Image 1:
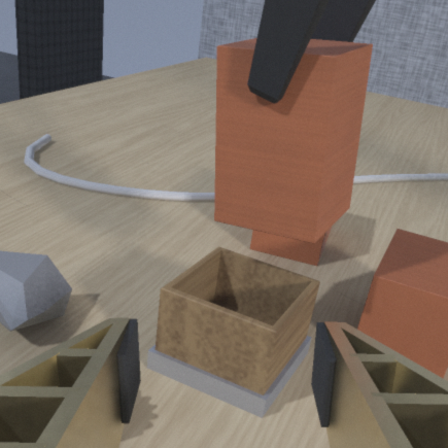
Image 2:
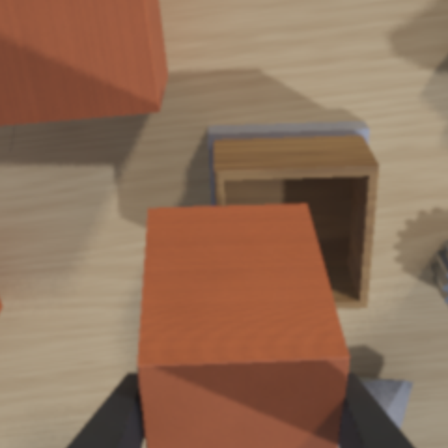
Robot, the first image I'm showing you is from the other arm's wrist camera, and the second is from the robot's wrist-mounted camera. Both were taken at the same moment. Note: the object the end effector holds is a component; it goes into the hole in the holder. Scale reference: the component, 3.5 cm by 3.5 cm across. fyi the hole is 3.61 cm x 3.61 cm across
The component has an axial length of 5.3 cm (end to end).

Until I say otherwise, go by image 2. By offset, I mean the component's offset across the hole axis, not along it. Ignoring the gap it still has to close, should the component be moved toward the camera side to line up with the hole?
No

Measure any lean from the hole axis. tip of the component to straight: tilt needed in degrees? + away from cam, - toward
+6°

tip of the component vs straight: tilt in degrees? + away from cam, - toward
-6°

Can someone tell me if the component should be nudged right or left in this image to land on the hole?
It should be nudged right.
